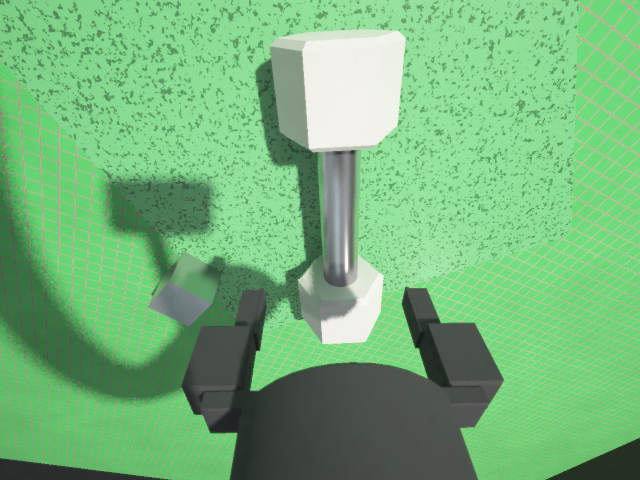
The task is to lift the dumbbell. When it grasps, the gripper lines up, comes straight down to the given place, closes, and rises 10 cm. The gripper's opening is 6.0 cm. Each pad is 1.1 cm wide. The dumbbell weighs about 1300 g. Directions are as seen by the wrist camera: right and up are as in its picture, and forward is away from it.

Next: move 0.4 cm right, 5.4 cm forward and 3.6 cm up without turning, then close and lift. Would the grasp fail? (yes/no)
yes

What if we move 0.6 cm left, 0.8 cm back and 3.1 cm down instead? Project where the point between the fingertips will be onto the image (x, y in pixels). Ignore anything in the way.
(320, 375)

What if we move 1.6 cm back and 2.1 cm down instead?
(336, 358)

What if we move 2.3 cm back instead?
(337, 306)

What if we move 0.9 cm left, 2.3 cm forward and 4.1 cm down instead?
(314, 368)

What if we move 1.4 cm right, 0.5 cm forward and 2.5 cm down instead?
(364, 348)

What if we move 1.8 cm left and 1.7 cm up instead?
(292, 255)

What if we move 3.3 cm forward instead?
(332, 285)

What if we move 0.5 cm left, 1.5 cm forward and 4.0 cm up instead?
(322, 207)
